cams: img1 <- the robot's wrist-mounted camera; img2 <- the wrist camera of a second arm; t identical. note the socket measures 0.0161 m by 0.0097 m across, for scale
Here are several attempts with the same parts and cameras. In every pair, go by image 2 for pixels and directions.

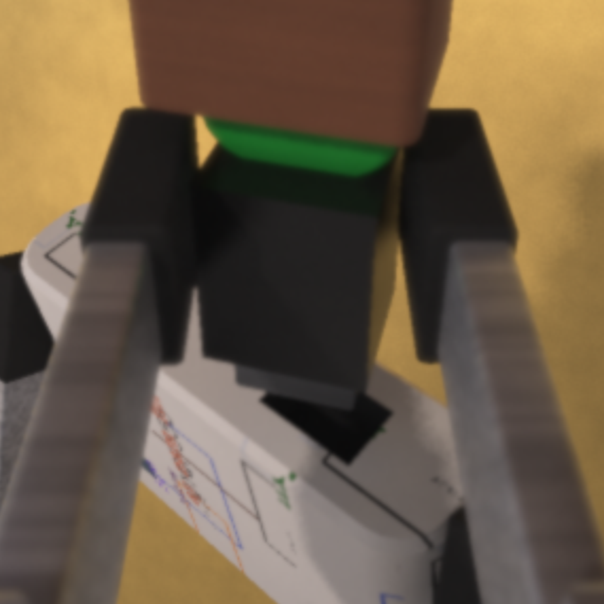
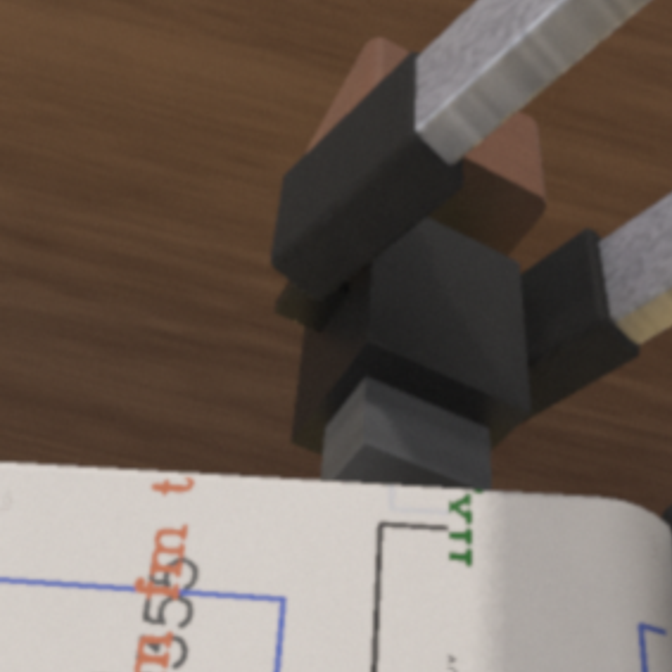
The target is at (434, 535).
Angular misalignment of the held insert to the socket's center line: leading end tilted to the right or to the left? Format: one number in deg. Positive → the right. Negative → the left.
0.4
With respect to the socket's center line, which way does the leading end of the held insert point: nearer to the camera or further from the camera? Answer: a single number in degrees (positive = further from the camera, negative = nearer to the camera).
-9.6
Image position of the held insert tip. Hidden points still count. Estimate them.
(404, 491)
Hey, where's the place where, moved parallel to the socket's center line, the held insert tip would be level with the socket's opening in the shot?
(403, 533)

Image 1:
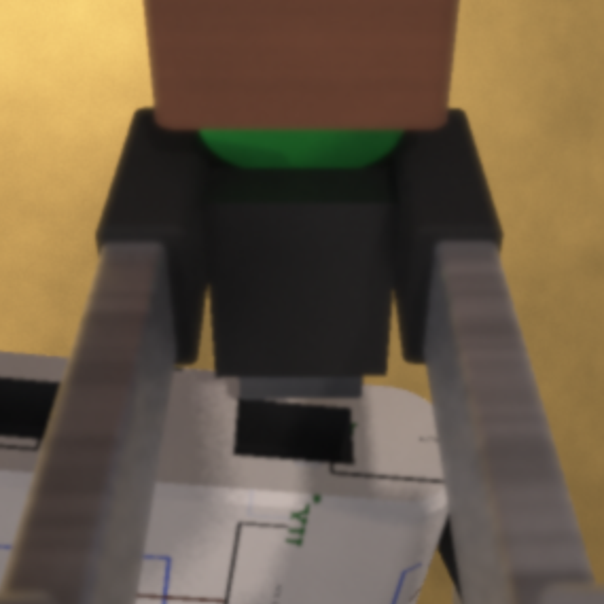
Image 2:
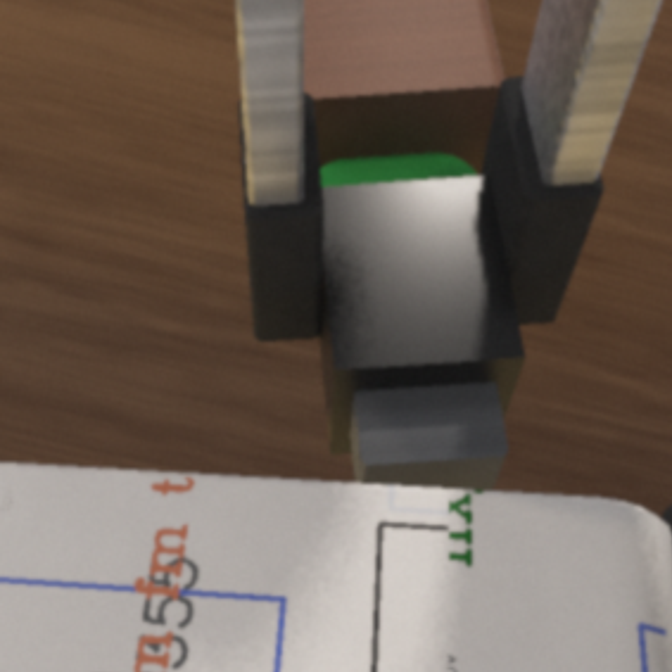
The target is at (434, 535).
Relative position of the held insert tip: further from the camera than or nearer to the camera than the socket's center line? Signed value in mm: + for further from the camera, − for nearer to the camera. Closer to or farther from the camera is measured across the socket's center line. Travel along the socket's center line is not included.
2.6
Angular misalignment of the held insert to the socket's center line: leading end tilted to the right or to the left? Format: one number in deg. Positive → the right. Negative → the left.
7.7
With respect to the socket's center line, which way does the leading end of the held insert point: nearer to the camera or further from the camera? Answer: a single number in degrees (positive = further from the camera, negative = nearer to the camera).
2.9
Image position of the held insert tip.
(430, 480)
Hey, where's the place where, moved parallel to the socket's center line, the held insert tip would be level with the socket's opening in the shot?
(429, 546)

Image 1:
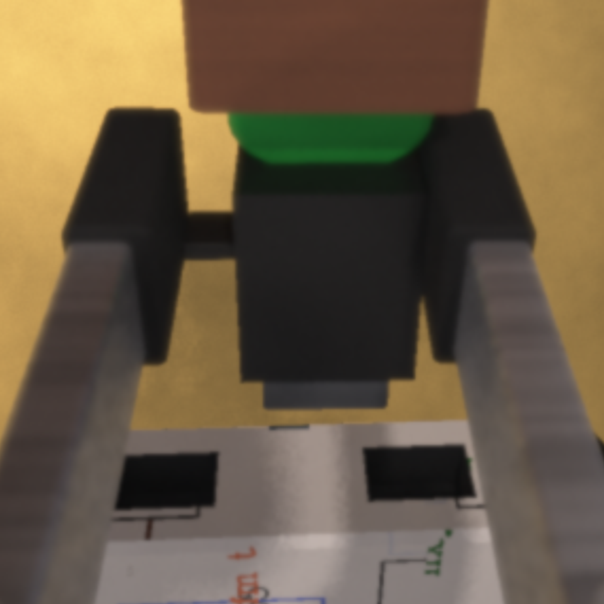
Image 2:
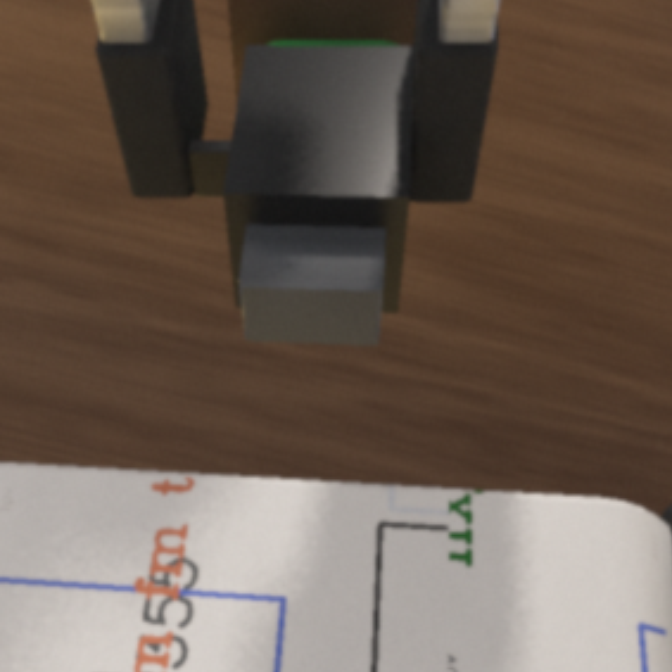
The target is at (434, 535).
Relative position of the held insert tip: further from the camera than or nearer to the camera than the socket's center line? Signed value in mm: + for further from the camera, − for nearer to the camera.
-5.2
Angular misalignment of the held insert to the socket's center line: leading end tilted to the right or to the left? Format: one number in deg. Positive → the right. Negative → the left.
0.1
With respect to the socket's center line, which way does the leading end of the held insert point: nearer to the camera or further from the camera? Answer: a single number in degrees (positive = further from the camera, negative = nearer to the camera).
-2.1
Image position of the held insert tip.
(310, 317)
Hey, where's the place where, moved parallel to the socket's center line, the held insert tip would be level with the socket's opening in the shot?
(294, 504)

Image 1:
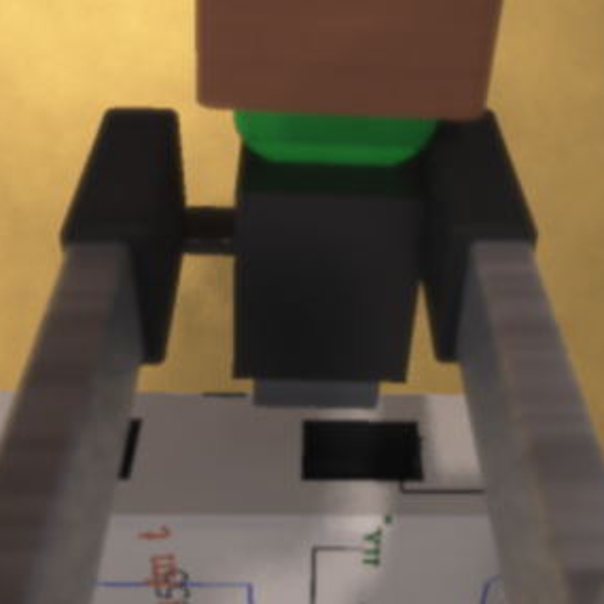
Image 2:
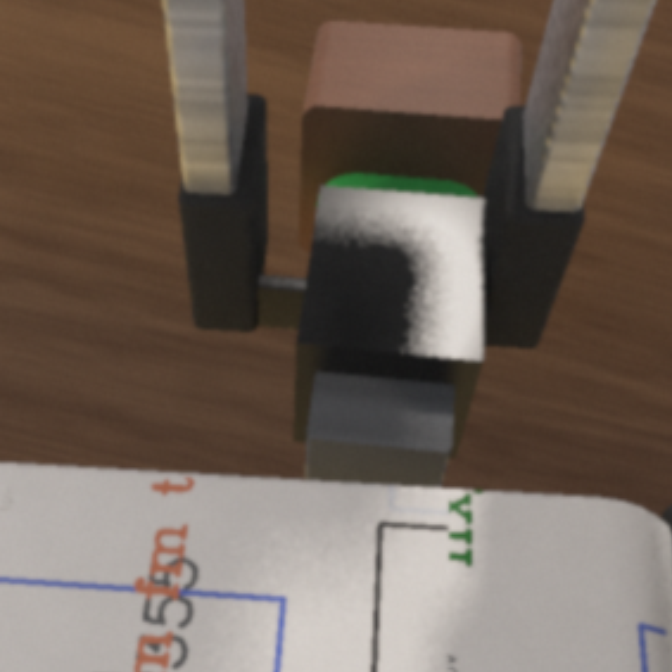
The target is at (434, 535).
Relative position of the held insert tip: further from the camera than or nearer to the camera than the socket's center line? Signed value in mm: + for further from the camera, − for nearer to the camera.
2.6
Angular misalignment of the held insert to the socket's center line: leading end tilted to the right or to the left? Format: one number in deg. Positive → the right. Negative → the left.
-2.2
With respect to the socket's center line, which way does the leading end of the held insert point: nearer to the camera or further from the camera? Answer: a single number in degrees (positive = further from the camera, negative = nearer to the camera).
-4.0
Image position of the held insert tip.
(374, 468)
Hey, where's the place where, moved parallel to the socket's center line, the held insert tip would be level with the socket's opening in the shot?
(371, 544)

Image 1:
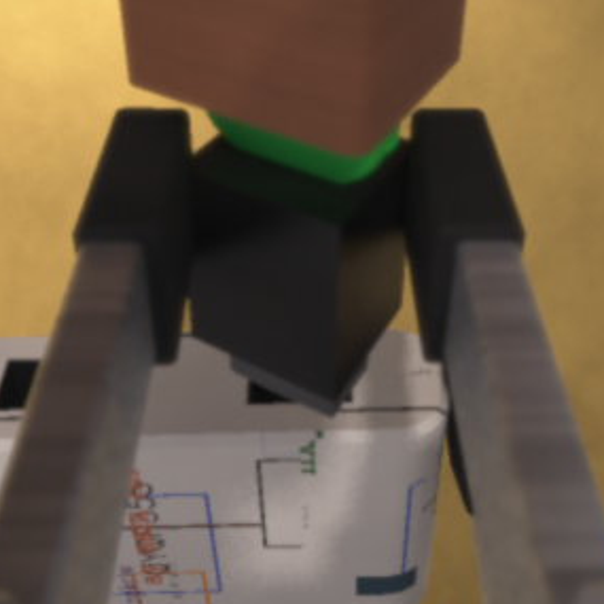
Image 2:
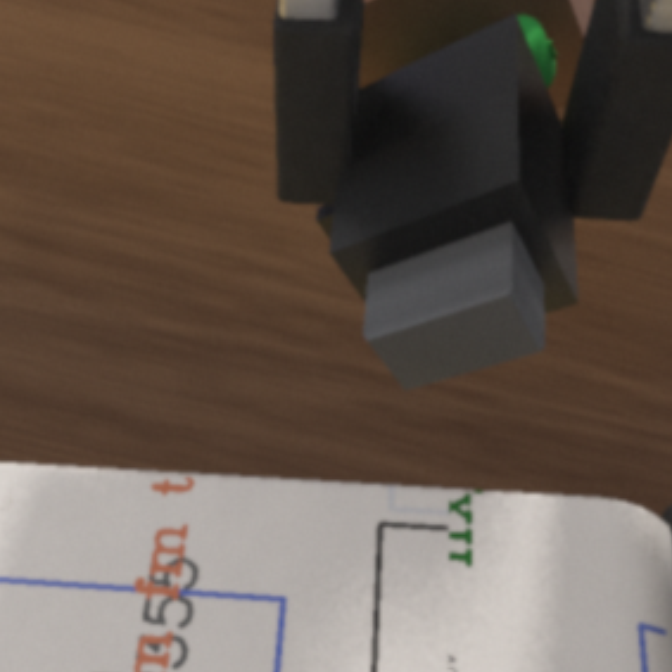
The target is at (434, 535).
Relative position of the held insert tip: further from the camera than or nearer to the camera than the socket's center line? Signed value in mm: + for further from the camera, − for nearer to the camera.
-11.5
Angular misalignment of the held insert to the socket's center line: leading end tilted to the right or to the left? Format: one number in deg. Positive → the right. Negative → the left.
-1.0
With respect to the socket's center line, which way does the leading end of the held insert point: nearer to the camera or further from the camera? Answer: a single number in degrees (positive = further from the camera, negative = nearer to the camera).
-2.8
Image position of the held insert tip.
(453, 346)
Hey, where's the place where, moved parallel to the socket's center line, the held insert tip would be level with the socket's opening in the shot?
(452, 478)

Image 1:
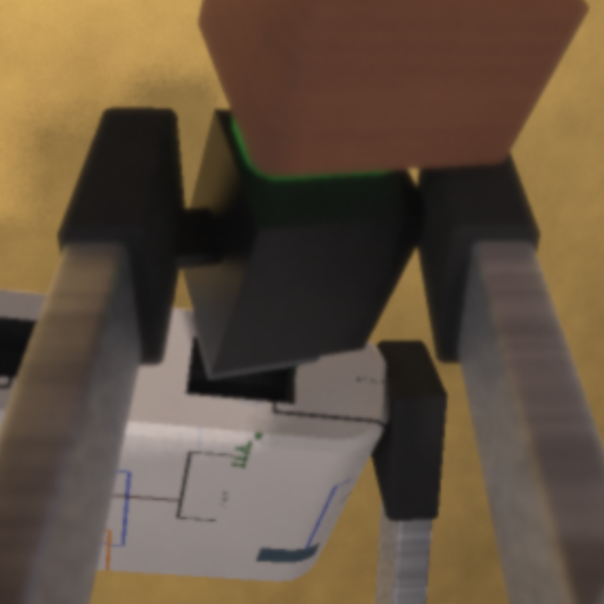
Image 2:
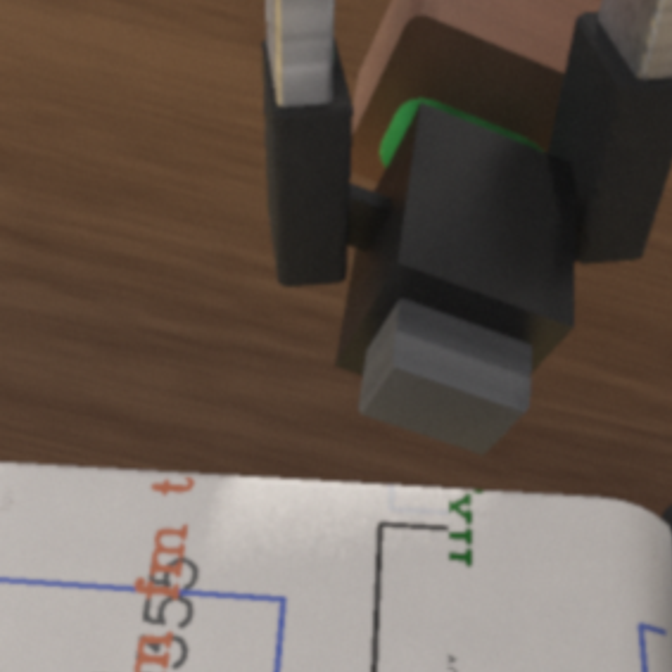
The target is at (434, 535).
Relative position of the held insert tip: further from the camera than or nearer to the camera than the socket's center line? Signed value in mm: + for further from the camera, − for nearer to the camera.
-3.3
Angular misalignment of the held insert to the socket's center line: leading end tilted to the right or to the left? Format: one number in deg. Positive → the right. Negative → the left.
-4.1
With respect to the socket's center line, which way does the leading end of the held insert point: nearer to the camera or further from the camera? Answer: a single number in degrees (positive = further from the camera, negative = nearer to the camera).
-3.7
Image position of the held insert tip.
(441, 413)
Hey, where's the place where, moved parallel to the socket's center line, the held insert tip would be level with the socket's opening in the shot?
(440, 520)
